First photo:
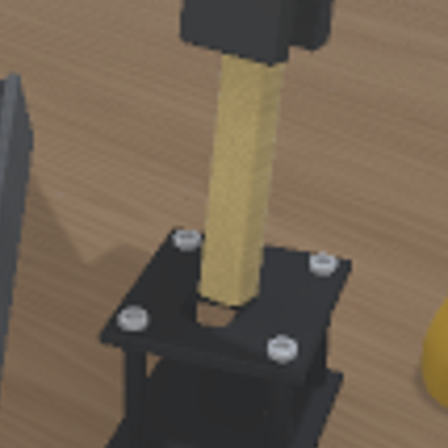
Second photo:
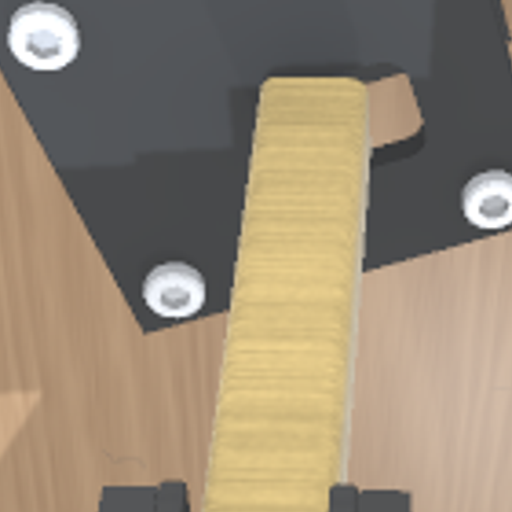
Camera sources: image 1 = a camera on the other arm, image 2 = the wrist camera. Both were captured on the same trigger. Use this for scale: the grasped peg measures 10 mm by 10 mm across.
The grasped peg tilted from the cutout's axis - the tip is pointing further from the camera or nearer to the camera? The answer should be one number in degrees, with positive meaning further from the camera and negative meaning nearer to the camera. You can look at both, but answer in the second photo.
0.6
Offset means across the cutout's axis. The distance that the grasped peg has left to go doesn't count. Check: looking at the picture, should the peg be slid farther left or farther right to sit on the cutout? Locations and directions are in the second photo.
Farther right
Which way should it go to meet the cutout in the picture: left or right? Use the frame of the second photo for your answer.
Right
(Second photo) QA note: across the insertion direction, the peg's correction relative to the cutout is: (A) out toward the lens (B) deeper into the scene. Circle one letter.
B
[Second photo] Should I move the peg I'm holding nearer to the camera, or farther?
I should move it farther.
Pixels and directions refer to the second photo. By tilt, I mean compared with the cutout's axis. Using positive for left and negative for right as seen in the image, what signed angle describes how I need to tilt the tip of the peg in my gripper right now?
7.9°
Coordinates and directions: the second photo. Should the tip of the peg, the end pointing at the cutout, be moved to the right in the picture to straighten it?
No
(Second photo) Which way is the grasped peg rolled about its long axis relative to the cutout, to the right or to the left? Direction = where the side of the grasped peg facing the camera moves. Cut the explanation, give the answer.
Right
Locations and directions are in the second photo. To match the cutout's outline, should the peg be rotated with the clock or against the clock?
against
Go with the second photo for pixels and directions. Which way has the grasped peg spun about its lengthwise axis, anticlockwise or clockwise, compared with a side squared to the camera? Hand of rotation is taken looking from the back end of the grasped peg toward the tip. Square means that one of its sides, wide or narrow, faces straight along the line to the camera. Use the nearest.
Anticlockwise
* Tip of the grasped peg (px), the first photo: (228, 292)
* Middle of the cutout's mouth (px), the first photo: (209, 308)
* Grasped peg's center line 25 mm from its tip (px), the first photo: (240, 183)
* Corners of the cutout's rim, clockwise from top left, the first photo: (192, 289), (242, 299), (226, 328), (174, 318)
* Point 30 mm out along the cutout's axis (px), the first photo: (211, 184)
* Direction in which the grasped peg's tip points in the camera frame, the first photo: [-0.09, 0.92, 0.37]
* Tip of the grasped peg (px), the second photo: (316, 122)
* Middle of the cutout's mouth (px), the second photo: (359, 121)
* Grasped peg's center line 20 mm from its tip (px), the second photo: (301, 265)
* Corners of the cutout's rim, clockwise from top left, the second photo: (284, 90), (400, 56), (432, 150), (321, 182)
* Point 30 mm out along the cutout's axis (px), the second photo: (391, 337)
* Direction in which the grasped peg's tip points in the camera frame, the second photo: [0.01, -0.76, 0.65]
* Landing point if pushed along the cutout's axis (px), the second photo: (314, 106)
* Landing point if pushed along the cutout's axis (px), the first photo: (228, 302)
